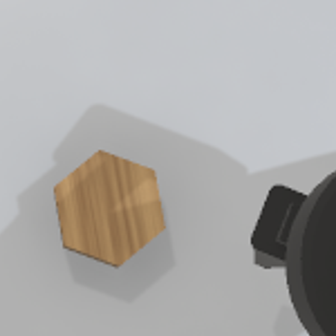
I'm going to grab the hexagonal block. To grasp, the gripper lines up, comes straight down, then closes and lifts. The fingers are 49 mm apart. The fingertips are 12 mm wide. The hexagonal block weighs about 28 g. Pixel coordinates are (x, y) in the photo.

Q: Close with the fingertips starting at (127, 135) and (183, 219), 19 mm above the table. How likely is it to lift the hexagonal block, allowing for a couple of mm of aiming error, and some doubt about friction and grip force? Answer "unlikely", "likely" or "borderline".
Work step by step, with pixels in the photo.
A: Way in: clear.
The fingers overlap it by 3 mm from their tips.
They only catch its edge, so the first finger pushes it aside.
Answer: unlikely
